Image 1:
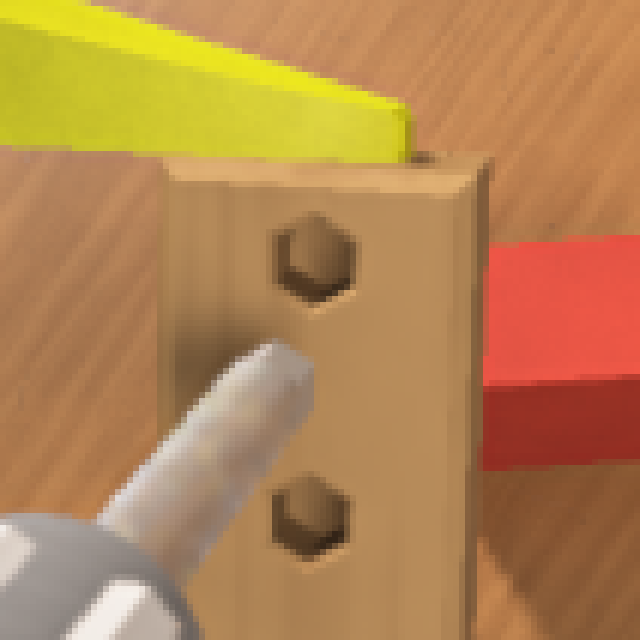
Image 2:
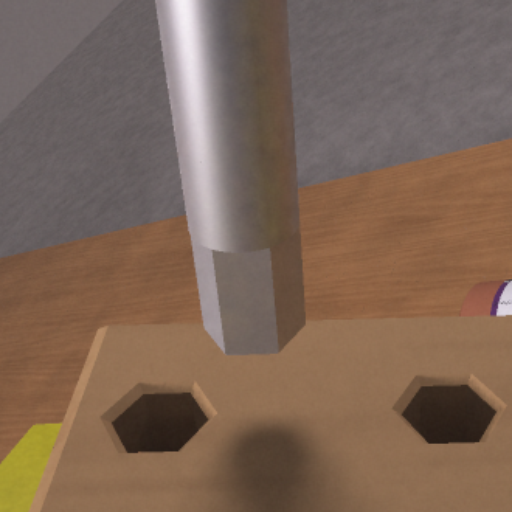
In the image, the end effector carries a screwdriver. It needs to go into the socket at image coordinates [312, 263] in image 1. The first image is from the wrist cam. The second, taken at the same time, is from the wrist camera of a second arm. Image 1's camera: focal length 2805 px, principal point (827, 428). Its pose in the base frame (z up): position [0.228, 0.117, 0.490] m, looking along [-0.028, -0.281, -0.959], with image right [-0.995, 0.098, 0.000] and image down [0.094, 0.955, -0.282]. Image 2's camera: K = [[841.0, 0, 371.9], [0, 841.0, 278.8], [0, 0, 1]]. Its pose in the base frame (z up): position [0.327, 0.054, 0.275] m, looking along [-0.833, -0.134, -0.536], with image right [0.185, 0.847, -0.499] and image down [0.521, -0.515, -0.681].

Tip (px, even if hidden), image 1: (278, 381)
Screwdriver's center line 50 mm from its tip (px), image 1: (161, 527)
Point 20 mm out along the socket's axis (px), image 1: (275, 304)
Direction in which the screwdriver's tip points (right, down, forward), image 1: [-0.01, -0.24, 0.97]
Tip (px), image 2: (255, 330)
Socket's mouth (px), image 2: (158, 415)
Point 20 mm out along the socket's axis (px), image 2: (119, 218)
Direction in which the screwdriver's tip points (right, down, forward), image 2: [0.00, 0.83, 0.56]
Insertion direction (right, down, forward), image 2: [0.00, 0.83, 0.56]
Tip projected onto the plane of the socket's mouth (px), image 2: (264, 422)
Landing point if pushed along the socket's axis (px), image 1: (296, 358)

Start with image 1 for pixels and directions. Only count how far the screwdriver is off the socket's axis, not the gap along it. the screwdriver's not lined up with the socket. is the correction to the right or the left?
to the right

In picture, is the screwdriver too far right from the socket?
No

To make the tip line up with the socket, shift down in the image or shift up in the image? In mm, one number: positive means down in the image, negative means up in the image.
-9.3

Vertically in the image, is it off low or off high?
Low

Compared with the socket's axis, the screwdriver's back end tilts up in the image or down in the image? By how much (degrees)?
0°
